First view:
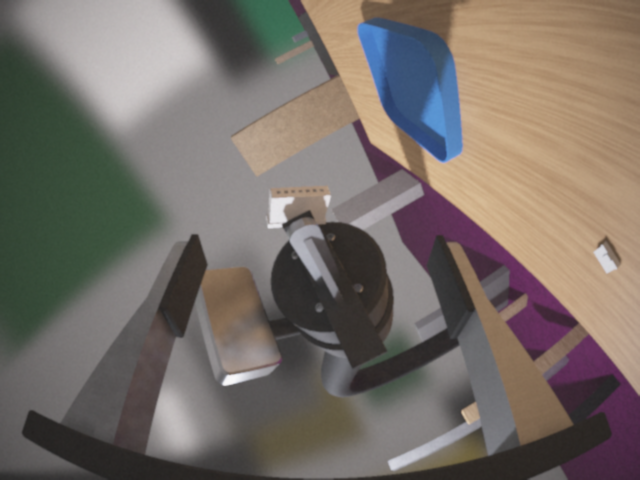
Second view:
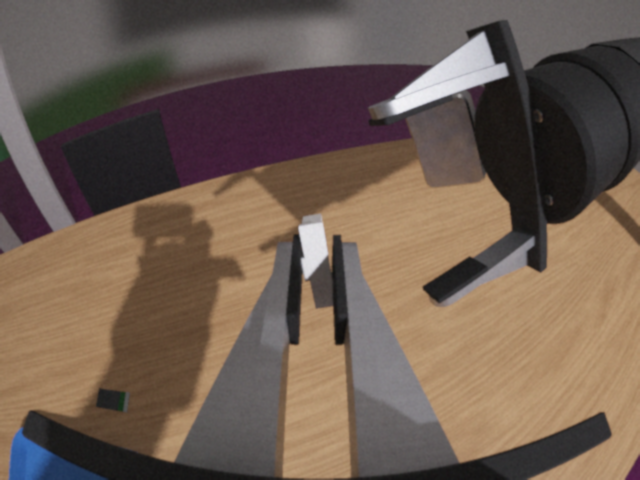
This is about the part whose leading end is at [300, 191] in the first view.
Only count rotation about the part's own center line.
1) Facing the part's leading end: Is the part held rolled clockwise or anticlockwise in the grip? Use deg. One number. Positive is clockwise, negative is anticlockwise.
+10
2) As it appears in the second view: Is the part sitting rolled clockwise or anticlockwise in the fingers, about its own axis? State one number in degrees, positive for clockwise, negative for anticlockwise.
-10
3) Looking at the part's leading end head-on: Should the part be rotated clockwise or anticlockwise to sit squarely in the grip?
anticlockwise
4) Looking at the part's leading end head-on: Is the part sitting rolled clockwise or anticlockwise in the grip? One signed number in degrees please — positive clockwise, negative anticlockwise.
+10
